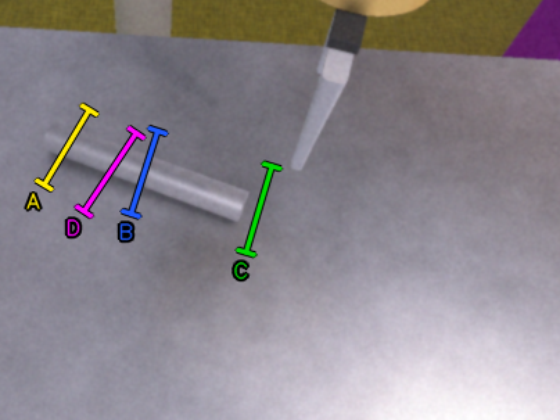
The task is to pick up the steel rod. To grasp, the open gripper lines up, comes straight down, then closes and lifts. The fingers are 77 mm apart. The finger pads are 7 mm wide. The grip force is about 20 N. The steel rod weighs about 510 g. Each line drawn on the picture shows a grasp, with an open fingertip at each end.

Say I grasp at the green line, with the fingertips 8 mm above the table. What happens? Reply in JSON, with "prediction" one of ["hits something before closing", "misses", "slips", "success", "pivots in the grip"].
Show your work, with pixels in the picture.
Open fingertips: [246, 252] and [271, 166]
Way in: clear.
Between the pads: nothing. They close 7 mm to the side of it.
Answer: {"prediction": "misses"}
